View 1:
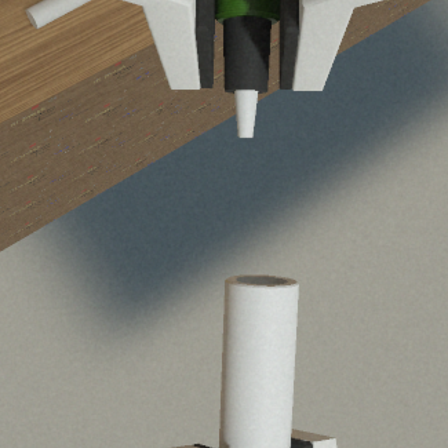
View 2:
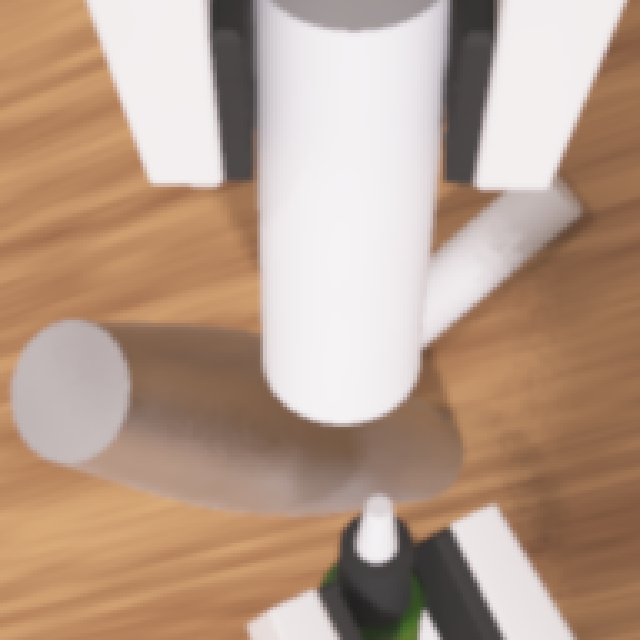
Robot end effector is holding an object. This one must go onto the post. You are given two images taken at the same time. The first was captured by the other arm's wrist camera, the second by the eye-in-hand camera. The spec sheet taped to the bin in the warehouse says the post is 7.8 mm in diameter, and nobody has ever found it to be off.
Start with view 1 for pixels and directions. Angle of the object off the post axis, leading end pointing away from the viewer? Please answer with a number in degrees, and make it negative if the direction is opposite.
-3
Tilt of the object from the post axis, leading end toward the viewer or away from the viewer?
Toward
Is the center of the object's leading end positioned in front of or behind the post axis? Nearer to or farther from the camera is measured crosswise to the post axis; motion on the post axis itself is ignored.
Behind
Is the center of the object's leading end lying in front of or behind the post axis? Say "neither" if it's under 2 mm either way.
Behind
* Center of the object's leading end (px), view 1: (261, 280)
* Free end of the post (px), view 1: (245, 137)
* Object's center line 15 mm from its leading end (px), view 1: (258, 366)
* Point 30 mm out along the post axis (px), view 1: (242, 318)
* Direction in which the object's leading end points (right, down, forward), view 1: [0.04, -0.99, -0.16]
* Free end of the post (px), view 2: (379, 506)
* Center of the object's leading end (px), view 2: (341, 359)
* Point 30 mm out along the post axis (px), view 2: (393, 322)
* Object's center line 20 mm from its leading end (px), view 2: (346, 194)
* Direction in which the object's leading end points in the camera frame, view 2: [0.03, 0.45, 0.89]
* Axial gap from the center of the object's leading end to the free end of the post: 24 mm
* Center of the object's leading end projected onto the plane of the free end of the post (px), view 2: (336, 500)
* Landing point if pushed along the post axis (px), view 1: (264, 138)
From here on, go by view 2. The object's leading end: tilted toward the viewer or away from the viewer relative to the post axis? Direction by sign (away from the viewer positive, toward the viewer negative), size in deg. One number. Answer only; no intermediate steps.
-3
